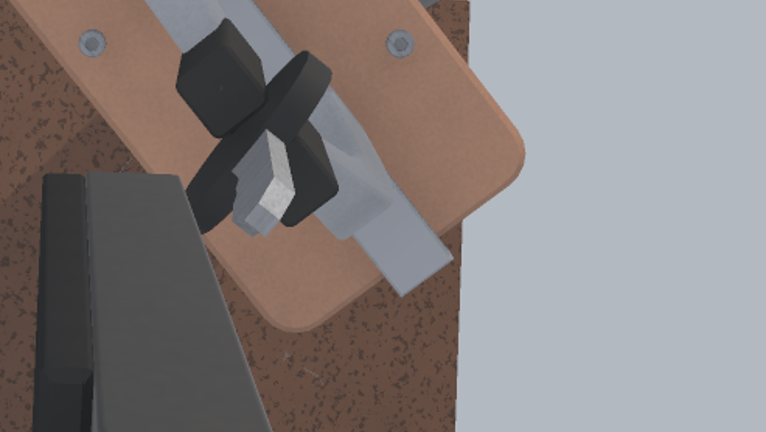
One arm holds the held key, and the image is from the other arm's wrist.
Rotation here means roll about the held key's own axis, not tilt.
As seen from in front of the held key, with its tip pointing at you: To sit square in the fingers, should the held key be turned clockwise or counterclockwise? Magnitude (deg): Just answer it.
13 degrees clockwise
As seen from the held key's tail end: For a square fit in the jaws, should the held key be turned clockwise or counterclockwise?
Counterclockwise
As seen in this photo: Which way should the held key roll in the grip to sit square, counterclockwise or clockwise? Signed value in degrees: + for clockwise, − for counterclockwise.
+13
